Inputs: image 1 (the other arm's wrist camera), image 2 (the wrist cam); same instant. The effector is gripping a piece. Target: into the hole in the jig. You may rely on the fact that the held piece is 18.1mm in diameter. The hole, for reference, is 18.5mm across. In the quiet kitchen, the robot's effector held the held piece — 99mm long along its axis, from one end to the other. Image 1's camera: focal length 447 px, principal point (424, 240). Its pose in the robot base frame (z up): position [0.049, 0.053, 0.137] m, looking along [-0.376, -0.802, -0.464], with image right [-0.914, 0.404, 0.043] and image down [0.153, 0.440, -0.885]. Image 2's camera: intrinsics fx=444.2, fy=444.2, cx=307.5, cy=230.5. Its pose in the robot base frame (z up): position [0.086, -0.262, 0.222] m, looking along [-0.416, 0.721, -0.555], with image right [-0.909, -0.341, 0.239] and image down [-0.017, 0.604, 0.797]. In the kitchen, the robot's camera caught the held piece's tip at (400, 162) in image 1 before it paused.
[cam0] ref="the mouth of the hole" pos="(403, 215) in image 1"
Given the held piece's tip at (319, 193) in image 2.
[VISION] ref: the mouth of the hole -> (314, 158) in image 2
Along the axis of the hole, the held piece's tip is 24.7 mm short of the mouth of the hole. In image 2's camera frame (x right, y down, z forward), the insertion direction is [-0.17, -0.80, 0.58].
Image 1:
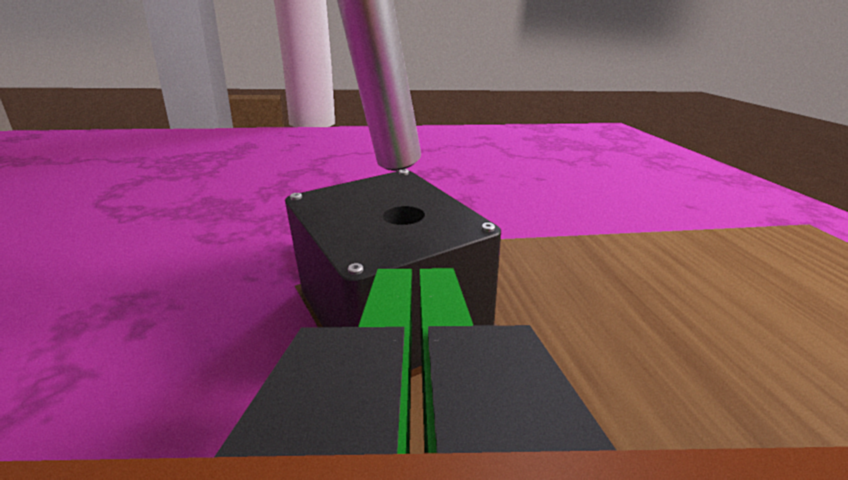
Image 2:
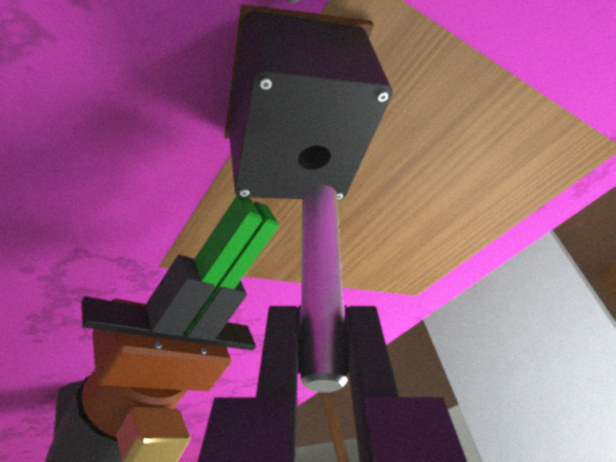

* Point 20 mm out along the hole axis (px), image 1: (401, 171)
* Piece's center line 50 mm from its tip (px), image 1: (371, 29)
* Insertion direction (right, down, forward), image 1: [0.02, 0.87, 0.50]
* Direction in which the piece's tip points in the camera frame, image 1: [0.16, 0.80, 0.57]
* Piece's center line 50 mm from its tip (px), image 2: (321, 275)
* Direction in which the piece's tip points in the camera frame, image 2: [0.00, -0.79, 0.61]
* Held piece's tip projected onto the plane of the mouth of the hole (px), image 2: (311, 160)
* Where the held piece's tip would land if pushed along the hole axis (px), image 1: (402, 217)
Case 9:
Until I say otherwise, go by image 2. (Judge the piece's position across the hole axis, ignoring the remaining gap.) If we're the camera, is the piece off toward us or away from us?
away from us
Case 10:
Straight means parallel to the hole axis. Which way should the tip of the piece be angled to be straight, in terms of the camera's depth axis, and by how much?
Toward the camera, 4°
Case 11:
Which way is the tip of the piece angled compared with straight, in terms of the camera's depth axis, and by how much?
Away from the camera, 4°
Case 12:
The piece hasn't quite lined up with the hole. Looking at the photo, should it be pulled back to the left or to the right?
It should be pulled back to the right.
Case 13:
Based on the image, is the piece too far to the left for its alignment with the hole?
Yes
